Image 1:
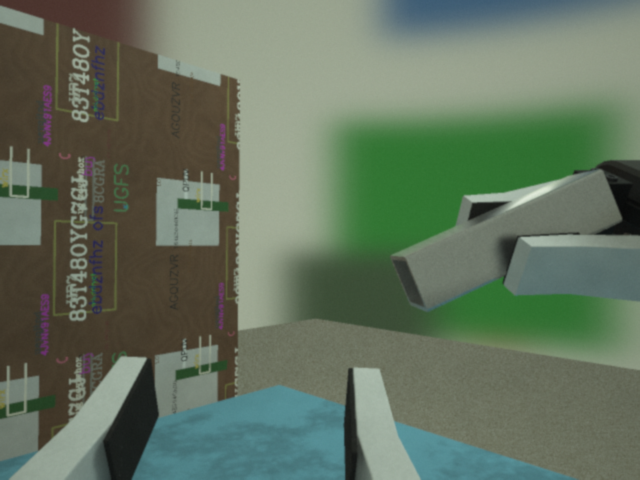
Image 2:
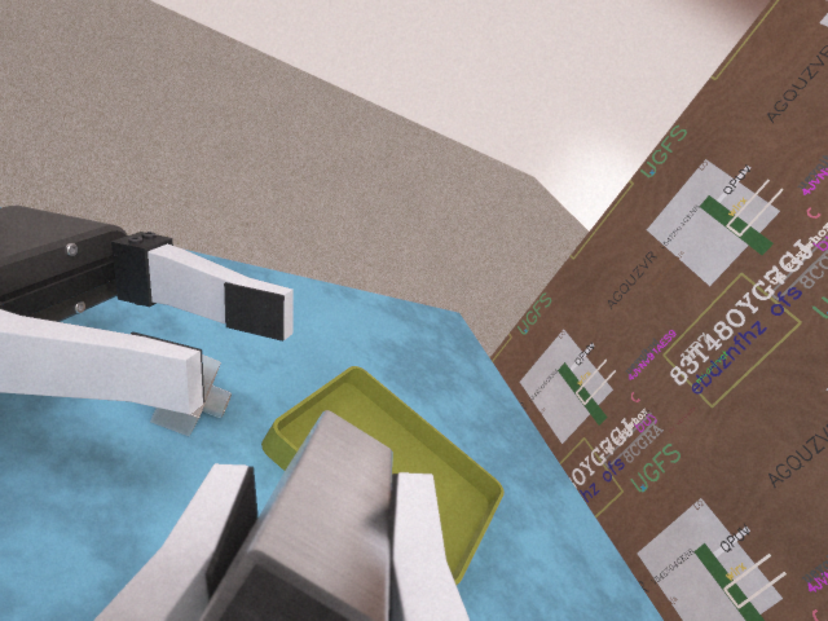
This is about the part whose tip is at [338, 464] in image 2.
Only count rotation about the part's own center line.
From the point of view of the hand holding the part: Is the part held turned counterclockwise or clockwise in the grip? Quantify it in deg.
clockwise, 30°
